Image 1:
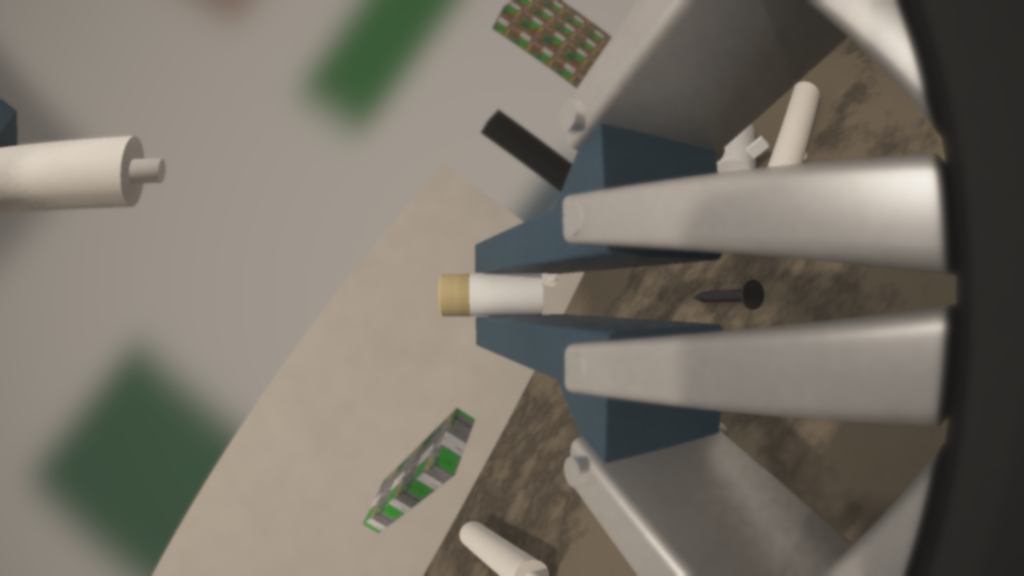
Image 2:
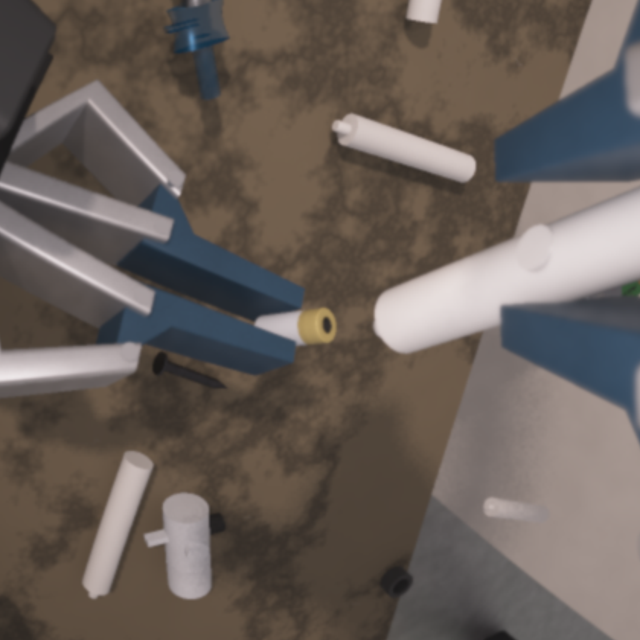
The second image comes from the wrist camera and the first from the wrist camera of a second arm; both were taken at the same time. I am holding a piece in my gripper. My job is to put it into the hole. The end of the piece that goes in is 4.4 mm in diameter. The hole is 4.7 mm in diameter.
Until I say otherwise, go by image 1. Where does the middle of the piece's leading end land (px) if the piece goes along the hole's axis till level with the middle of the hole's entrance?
(412, 144)

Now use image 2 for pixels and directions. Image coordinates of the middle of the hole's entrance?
(327, 325)

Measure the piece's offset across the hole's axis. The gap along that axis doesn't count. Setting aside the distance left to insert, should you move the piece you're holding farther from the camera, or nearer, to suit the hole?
Farther

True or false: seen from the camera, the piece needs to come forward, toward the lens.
False

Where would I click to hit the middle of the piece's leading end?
(382, 327)

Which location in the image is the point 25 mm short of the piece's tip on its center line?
(469, 295)

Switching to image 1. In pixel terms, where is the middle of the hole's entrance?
(440, 295)

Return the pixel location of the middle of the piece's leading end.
(162, 170)

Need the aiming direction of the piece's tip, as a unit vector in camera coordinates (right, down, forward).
[0.91, -0.01, 0.42]

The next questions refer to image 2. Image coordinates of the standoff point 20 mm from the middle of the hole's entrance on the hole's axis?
(385, 318)

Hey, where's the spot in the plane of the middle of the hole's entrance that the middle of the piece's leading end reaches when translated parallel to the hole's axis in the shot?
(211, 346)

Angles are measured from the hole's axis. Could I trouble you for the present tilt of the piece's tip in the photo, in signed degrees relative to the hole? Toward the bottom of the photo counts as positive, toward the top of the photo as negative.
+8.6°

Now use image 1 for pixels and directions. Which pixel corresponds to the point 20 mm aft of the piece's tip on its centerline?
(72, 174)

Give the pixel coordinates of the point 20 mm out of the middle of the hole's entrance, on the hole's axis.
(360, 296)

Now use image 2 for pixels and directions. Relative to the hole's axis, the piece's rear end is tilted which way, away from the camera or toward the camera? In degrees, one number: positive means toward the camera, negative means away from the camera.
+19.9

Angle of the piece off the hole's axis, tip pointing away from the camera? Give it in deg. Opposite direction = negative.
+19.9

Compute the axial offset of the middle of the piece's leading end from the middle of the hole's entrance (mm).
47
